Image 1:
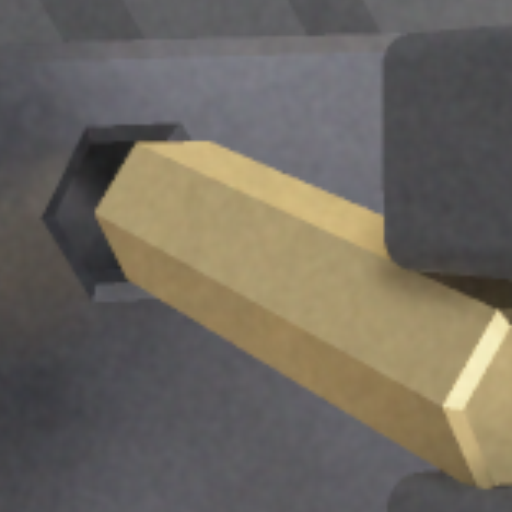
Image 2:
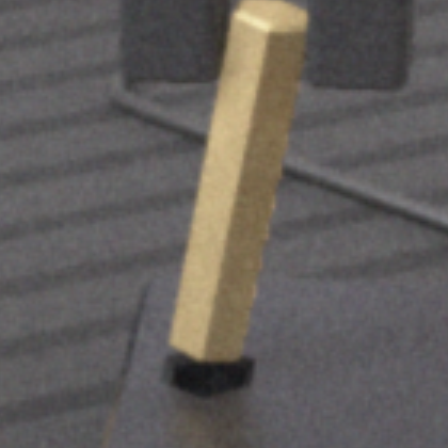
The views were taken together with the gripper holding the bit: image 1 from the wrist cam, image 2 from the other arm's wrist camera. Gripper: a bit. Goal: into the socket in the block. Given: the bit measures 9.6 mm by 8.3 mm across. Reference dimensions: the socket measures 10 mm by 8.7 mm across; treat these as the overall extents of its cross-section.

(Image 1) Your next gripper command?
Swing the bit's rear end 10 deg toward the top of the picture and 5 deg nearer to the camera, pivoting on its leading end. Move the bit 1 mm nearer to the camera. Then guide it straight in.
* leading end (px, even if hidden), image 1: (164, 208)
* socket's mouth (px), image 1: (137, 211)
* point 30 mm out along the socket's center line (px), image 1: (351, 232)
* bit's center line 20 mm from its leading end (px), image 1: (323, 290)
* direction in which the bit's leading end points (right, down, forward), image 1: [-0.46, -0.17, 0.87]
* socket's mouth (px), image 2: (208, 371)
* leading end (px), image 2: (206, 346)
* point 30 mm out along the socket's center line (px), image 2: (206, 129)
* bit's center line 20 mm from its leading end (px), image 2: (238, 186)
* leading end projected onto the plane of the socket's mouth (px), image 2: (206, 367)
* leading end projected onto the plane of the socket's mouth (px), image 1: (148, 206)
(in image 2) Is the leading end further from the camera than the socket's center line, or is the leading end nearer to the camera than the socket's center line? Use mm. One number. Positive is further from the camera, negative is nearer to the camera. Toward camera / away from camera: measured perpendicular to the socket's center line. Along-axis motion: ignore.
1
